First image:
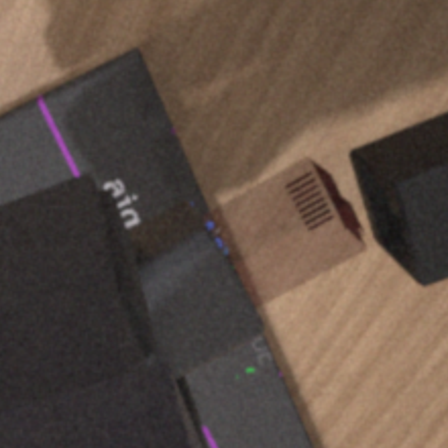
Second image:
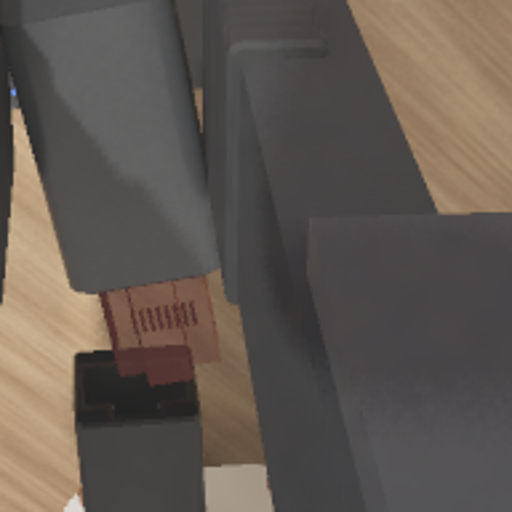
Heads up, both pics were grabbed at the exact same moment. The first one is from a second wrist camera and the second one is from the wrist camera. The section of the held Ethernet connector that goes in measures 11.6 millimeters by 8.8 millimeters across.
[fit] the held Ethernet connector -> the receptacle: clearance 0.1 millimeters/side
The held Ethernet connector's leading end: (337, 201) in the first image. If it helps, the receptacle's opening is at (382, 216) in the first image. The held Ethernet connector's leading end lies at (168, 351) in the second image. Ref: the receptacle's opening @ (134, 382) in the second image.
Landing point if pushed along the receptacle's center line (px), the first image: (374, 187)
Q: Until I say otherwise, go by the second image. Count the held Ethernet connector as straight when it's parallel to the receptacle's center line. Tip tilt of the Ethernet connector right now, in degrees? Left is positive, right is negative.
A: -7°
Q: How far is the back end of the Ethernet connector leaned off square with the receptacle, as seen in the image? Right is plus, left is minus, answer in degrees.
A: -7°
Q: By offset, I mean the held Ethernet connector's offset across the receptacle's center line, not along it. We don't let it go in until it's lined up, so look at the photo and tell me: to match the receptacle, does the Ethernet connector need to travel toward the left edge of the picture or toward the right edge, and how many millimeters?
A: Toward the left edge, 4.2 mm
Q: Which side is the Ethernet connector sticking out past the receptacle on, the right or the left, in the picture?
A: right
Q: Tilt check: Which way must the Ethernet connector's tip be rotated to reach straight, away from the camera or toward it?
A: The tip must be rotated 4° toward the camera.
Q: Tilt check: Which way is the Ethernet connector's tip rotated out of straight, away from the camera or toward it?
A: The tip is rotated 4° away from the camera.
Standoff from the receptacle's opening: 4.4 mm
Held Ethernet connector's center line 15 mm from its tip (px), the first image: (227, 262)
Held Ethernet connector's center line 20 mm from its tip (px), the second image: (136, 215)
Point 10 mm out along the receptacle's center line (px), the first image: (302, 247)
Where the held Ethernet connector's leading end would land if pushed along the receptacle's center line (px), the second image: (170, 380)
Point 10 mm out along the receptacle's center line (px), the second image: (129, 314)
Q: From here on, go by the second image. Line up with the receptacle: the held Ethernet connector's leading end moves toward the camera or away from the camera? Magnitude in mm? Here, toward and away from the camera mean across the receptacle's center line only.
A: 0.0 mm
